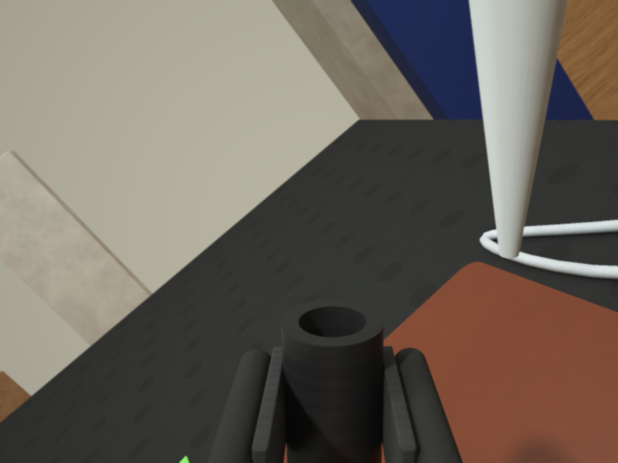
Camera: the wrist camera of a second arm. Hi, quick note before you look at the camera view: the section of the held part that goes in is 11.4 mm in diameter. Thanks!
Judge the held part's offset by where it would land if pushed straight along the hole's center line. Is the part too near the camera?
Yes

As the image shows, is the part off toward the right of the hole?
Yes

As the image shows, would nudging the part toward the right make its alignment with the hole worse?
Yes

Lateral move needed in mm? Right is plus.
-25 mm

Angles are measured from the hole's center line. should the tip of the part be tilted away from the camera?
no

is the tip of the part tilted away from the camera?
yes

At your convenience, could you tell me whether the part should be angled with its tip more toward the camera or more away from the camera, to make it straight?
Toward

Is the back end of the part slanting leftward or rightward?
It slants leftward.

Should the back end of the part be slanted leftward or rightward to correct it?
It should be slanted rightward.

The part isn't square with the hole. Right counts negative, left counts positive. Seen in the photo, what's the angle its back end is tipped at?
4°
